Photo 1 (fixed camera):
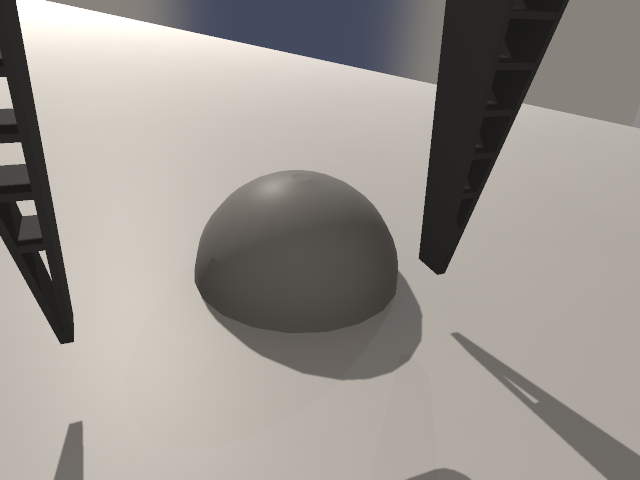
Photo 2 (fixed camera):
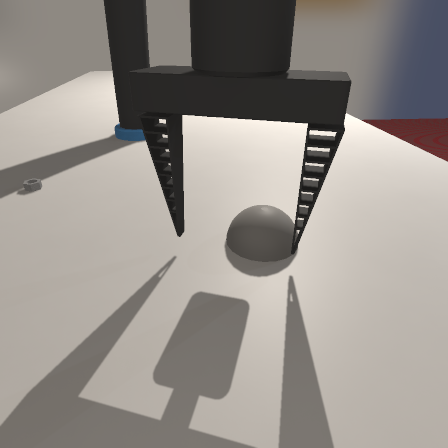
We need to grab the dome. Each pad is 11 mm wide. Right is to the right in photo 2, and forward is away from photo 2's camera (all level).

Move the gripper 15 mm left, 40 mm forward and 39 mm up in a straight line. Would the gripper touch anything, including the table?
No.
